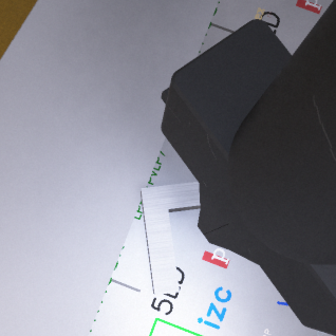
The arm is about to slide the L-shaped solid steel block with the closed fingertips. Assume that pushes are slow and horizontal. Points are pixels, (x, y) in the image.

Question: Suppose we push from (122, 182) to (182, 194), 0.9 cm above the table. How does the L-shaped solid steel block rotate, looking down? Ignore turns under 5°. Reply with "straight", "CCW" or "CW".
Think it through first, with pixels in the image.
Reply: In the image, it goes mostly right.
The center of mass is at (178, 220).
The push's line passes above the center of mass.
Pushing right, above the center of mass, turns it clockwise.
Answer: CW
